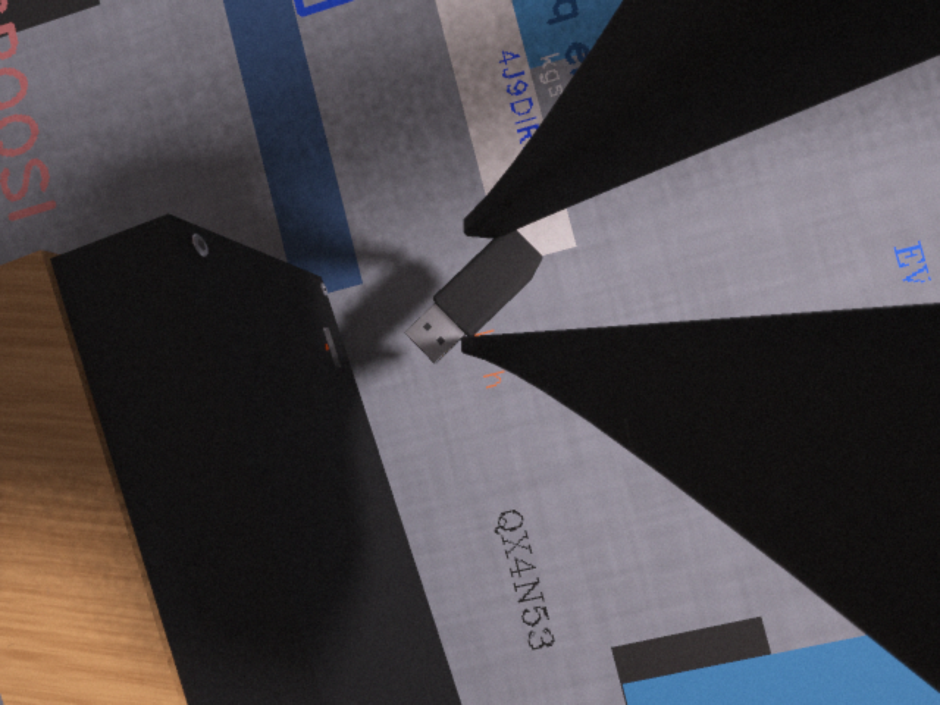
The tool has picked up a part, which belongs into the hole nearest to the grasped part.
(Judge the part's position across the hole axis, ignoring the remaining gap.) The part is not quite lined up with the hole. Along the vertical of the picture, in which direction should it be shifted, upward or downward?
Upward
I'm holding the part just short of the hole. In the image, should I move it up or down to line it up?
up
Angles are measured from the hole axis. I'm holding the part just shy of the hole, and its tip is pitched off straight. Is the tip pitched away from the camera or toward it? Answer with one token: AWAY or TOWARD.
TOWARD
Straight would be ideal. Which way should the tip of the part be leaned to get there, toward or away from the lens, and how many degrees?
Away from the lens, 8°
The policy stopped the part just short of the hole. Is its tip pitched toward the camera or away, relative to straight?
Its tip is pitched toward the camera.
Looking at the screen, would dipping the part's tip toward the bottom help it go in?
No
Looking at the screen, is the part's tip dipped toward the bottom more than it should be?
Yes
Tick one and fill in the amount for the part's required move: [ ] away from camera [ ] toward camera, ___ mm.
Away from camera, 14.7 mm
